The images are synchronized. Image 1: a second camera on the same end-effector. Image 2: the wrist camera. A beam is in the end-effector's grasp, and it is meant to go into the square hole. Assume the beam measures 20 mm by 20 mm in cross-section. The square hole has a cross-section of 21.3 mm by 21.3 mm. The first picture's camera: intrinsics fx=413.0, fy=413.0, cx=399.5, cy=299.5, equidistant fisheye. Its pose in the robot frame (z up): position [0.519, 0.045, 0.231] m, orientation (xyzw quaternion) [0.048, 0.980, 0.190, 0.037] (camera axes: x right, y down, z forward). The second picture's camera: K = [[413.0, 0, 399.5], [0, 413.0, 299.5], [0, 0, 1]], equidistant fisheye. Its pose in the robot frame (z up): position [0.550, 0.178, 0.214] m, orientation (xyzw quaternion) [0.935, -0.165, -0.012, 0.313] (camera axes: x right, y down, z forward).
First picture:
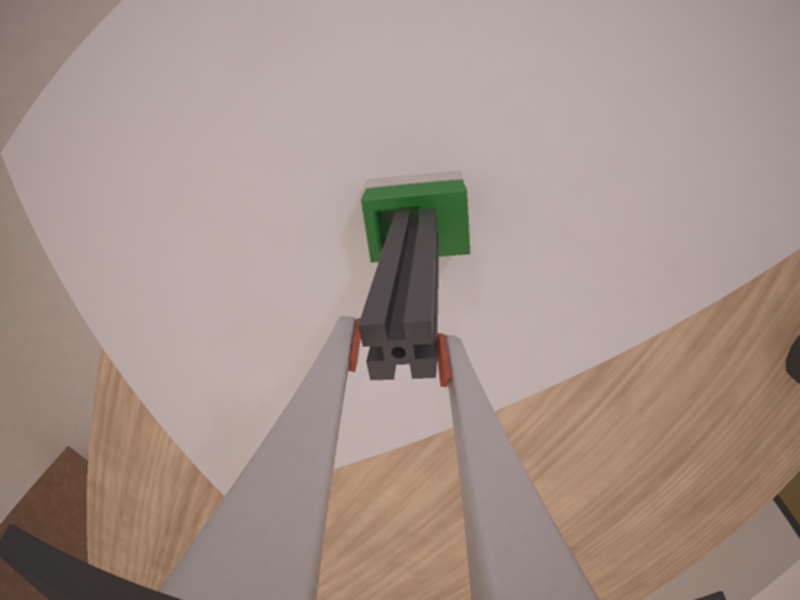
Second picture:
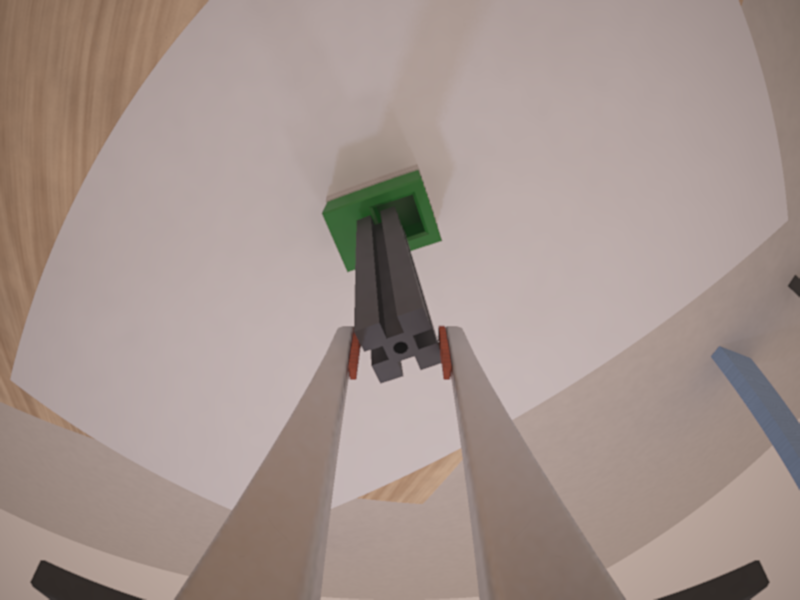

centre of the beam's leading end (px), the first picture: x=417, y=228
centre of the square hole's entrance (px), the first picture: x=399, y=230
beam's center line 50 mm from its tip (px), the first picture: x=411, y=272
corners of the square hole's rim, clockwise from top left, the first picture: x=376, y=212, x=418, y=208, x=422, y=247, x=381, y=251
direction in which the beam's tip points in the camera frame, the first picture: [0.09, -0.50, 0.86]
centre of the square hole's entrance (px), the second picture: x=399, y=220
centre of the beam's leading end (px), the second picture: x=382, y=230
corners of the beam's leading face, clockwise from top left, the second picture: x=356, y=220, x=394, y=205, x=407, y=241, x=371, y=254
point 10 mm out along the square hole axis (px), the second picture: x=400, y=227
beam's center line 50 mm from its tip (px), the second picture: x=388, y=271
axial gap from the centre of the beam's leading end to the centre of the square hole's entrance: 3.1 mm
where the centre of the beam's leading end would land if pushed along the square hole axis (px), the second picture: x=382, y=228
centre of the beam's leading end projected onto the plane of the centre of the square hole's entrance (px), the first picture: x=417, y=226

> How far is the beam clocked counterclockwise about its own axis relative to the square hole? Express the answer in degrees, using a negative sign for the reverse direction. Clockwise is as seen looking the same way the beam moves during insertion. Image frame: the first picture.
1

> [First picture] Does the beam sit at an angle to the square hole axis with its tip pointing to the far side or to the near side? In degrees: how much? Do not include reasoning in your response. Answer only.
0°

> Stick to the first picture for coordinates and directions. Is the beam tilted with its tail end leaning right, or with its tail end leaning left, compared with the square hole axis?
left

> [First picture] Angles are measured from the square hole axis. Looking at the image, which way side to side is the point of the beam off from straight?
Right

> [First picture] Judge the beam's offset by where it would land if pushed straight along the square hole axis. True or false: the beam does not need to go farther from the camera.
False

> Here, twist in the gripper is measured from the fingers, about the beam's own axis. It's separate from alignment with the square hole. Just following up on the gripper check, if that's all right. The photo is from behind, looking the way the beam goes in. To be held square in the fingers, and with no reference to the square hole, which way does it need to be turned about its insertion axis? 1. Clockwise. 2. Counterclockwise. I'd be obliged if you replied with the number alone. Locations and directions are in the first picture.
1

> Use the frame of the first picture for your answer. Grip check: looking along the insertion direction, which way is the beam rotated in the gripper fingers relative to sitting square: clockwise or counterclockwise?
Counterclockwise
